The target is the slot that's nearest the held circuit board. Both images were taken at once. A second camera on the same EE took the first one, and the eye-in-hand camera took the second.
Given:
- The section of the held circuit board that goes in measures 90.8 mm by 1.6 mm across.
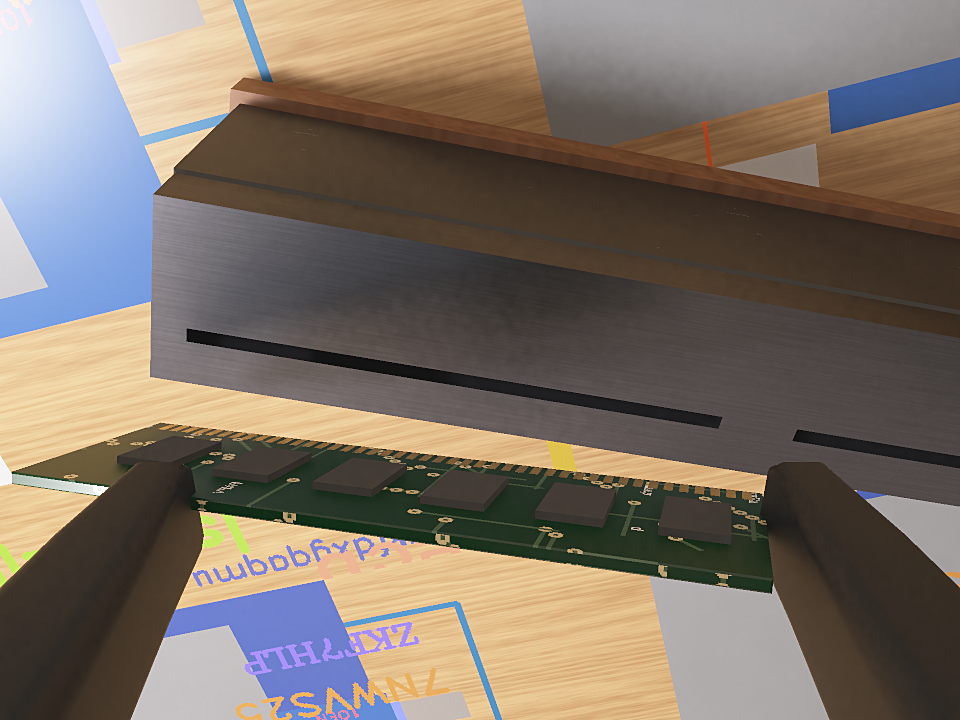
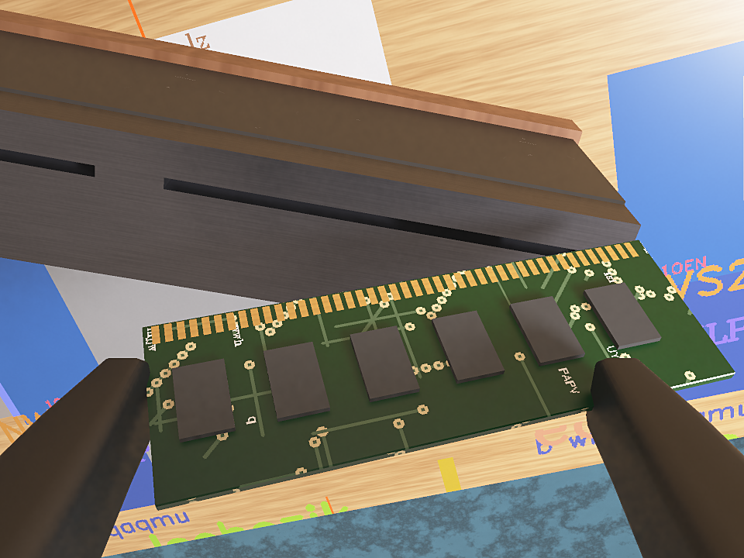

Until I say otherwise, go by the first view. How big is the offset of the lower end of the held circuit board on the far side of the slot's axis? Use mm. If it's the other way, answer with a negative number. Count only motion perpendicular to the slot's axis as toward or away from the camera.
0
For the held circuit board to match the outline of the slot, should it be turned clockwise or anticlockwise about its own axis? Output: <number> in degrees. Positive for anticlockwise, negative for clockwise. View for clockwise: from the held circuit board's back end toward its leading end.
-11
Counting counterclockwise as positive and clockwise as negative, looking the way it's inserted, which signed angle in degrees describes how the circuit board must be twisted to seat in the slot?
-11°
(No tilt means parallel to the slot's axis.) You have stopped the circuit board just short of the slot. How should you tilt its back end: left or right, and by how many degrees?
Right, 17°
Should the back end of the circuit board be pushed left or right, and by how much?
Right, 17°
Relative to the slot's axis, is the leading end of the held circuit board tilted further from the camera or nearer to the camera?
Further
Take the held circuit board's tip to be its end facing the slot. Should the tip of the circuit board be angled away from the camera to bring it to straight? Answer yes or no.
no
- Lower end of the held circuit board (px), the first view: (434, 459)
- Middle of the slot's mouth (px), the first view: (460, 380)
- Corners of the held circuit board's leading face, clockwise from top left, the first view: (173, 423), (744, 491), (743, 502), (173, 433)
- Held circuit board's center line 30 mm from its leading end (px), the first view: (351, 523)
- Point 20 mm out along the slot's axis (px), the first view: (458, 446)
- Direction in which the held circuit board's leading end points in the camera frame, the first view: [0.26, -0.13, 0.96]
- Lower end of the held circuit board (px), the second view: (409, 282)
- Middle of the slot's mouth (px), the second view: (387, 222)
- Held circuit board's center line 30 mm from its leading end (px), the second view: (469, 430)
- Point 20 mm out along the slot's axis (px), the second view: (390, 267)
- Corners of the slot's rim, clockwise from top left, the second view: (171, 178), (594, 253), (591, 263), (170, 190)
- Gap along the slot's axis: 24 mm
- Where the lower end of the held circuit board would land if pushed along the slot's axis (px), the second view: (403, 225)
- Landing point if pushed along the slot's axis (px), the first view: (441, 376)
